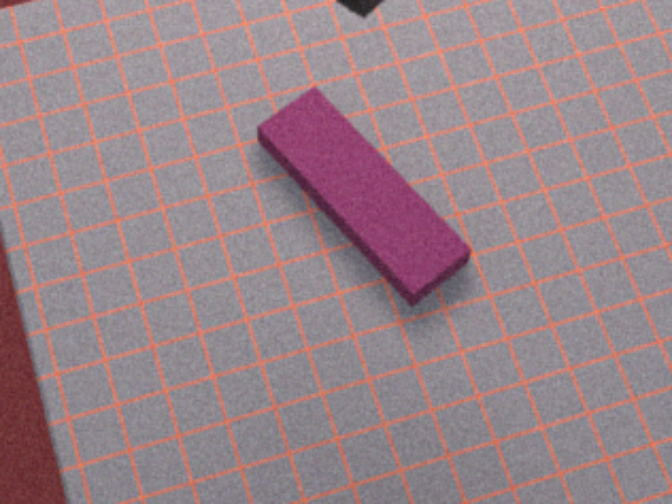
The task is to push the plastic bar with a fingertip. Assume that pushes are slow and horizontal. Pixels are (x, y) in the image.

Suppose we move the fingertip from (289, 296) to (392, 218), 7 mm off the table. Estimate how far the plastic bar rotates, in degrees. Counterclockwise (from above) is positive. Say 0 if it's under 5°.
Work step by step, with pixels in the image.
In the image, it goes mostly right.
The center of mass is at (361, 193).
The push's line passes below the center of mass.
Pushing right, below the center of mass, turns it counterclockwise.
Answer: 31
